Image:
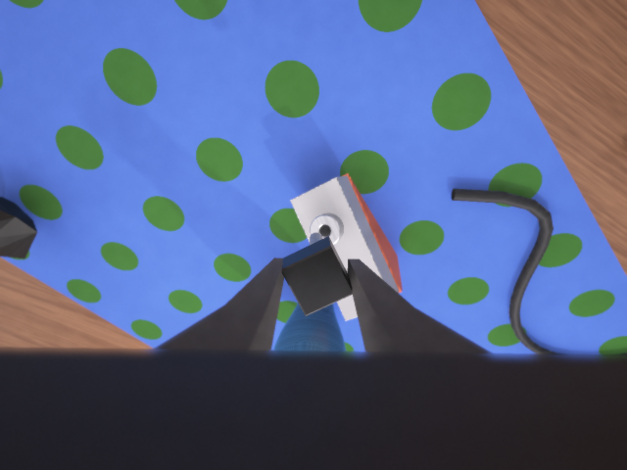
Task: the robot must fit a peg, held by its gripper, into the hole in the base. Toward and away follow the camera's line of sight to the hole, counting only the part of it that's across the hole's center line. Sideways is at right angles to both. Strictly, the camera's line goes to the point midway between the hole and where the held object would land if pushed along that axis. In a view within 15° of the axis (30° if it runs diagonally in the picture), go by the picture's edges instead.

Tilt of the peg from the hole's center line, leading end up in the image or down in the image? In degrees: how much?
Up, 12°
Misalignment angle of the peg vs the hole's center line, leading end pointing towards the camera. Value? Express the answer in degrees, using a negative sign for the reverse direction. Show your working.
Leading end at (316, 238)
50 mm back along its center line: (317, 278)
If it were straight, that would be at (263, 270)
The difference has a component of 37.7 px closer to the camera
At about 2.89 px/mm, that's 37.7 / 2.89 = 13.0 mm
Its tail end leans asin(13.0 / 50) = 15° that way, so its leading end points farther from the camera
Answer: -15
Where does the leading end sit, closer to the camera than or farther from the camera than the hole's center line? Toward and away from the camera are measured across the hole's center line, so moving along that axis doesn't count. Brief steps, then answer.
Leading end at (316, 238), hole at (324, 230)
Gap along the axis ≈ 21.6 mm
Pushed straight in, it lands at (330, 230)
Its miss has a component of 4.9 px closer to the camera
Scale that way ≈ 1.89 px/mm
Offset = 4.9 / 1.89 = 2.6 mm
Answer: Closer
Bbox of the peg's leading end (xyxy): [309, 232, 322, 244]
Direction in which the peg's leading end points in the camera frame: [0.00, -0.23, 0.97]
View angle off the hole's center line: 20°
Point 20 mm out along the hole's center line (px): (311, 238)
